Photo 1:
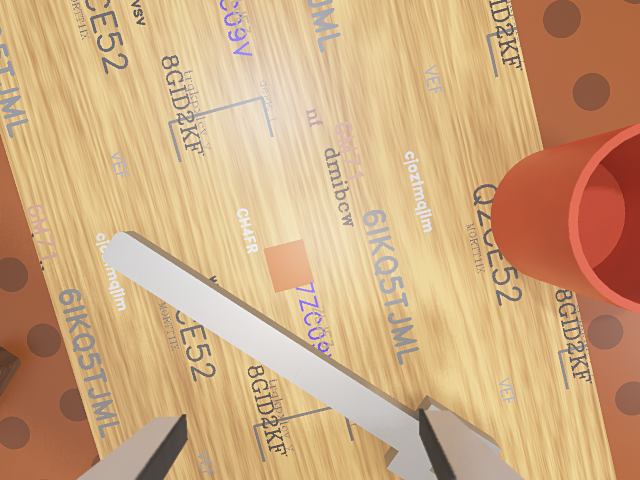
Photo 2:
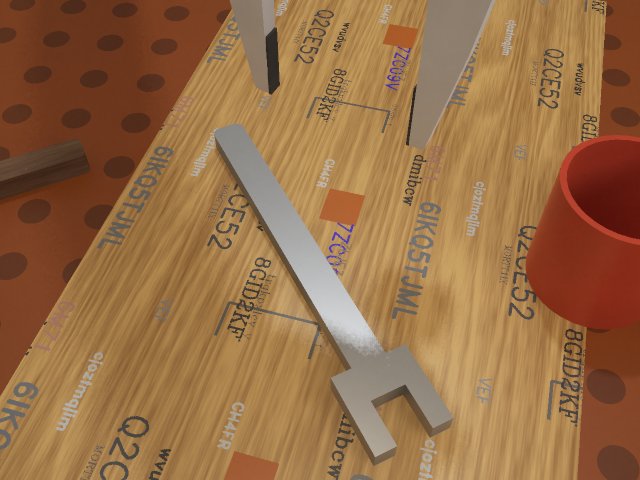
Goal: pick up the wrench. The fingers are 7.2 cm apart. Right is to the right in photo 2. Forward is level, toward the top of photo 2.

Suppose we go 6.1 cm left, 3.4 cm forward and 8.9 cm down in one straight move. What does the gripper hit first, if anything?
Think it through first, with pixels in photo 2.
Path of the gripper's tip: (340, 114) to (234, 186)
Height above the table: 11.2 cm to 2.3 cm
Nothing is in the way.
Answer: Nothing
